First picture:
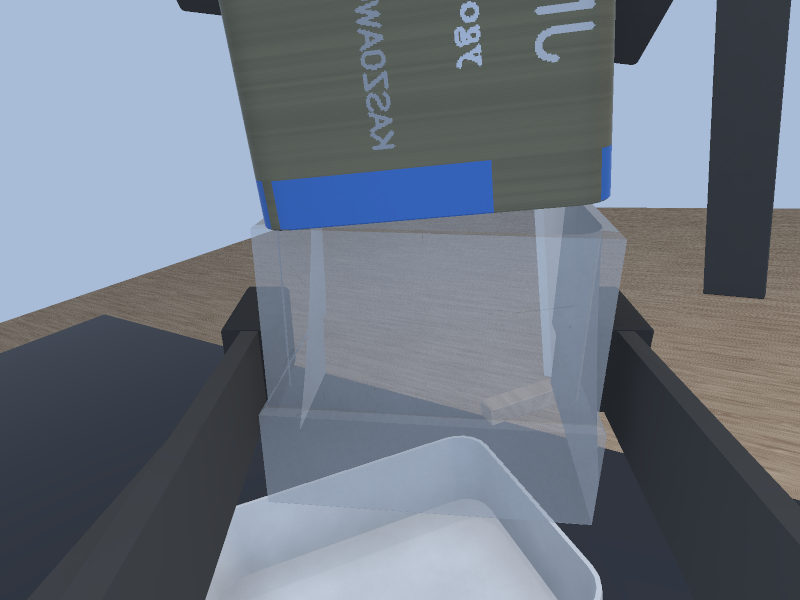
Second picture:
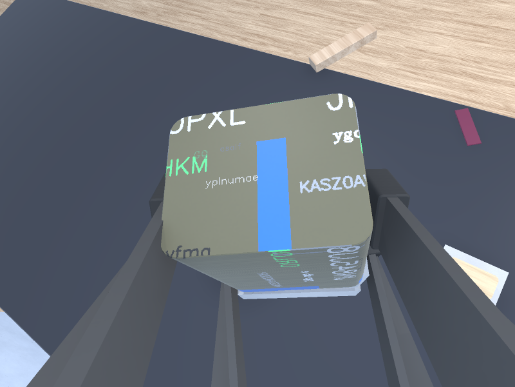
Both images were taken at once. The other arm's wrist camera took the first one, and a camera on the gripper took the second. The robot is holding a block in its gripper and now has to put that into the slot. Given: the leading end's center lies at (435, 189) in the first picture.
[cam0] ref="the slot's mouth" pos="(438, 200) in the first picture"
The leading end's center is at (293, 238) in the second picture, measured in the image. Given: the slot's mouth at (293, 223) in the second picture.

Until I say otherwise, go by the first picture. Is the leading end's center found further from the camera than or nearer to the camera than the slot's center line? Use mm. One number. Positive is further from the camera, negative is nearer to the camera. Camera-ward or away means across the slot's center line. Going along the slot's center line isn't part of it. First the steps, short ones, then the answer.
The first picture: leading end at (435, 189), slot at (438, 200)
The second picture: leading end at (293, 238), slot at (293, 223)
Let g be the gap along the axis, d the offset away from the first picture's camera, and s the offset to the right in the first picture
s ≈ -0.6 mm
In the first picture it looks 1.9 mm out along the axis: 0.98 g + 0.21 d = 1.9
In the second picture it looks -6.8 mm out along the axis: 0.31 g + 0.95 d + 0.01 s = -6.8
Solving: g = 3.7 mm, d = -8.4 mm
Answer: -8.4

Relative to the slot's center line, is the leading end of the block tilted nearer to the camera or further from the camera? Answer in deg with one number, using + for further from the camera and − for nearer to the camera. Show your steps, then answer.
If it were straight, the block would be seen about 79° from end-on
It's seen about 79° from end-on
Its tail end leans 79 - 79 = 0°
Answer: 0

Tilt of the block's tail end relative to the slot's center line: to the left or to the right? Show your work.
Leading end at (435, 189)
30 mm back along its center line: (419, 7)
If it were straight, that would be at (440, 6)
The difference has a component of 21.0 px to the left
At about 6.13 px/mm, that's 21.0 / 6.13 = 3.4 mm
Its tail end leans asin(3.4 / 30) = 7° that way, so its leading end points to the right
Answer: Left

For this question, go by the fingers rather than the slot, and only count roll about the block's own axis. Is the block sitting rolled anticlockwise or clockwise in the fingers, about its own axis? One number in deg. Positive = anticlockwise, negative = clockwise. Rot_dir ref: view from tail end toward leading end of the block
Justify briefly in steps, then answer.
Across its leading end, its midline runs from (294, 202) to (587, 176)
Square in the fingers, that would run from (294, 202) to (587, 176)
So it's rolled about 0°
Answer: 0
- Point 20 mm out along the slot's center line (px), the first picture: (441, 93)
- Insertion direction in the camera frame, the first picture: [0.00, 0.93, 0.38]
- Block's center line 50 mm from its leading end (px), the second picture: (271, 196)
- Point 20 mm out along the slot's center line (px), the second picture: (292, 207)
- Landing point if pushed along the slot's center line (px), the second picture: (294, 241)
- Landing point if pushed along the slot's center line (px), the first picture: (435, 210)
